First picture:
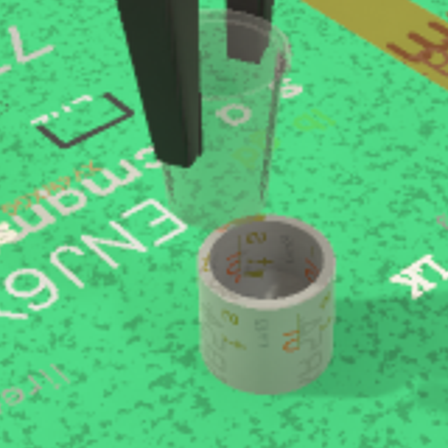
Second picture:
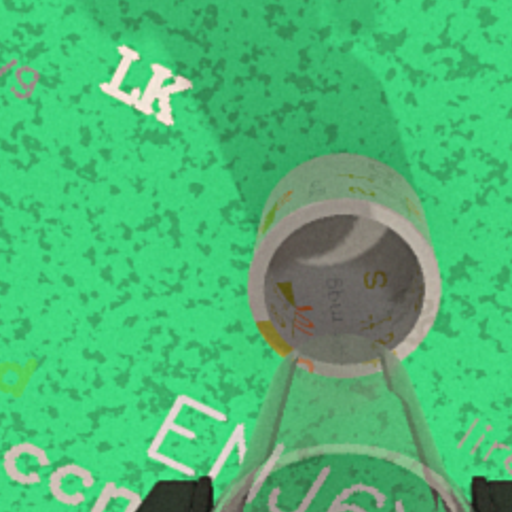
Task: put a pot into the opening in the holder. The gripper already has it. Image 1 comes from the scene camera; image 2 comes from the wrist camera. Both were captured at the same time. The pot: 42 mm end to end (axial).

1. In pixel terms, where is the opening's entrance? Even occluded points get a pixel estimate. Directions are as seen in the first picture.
[266, 258]

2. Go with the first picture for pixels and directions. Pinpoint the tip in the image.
[217, 197]

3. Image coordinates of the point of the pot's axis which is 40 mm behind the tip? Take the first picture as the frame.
[213, 59]

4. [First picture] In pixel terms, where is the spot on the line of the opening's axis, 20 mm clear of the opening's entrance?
[266, 195]

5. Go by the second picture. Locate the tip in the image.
[341, 400]

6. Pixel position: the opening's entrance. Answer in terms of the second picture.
[344, 291]

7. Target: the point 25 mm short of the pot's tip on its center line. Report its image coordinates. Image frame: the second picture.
[341, 490]

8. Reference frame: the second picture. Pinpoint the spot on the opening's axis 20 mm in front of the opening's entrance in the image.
[345, 342]

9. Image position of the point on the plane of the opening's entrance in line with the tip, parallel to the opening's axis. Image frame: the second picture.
[340, 357]

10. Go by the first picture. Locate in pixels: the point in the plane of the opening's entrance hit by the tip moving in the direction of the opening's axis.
[218, 245]

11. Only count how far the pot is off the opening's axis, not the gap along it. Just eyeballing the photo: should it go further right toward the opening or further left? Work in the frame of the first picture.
It should go further right.

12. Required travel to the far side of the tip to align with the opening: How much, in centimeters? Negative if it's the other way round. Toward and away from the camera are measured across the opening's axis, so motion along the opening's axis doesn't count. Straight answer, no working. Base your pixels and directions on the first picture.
-0.52

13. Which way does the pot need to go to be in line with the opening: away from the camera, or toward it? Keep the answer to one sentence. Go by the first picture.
It needs to go toward the camera.

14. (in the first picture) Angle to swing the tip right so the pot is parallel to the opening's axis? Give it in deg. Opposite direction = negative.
0

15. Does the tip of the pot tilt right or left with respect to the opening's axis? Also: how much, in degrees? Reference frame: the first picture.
0°
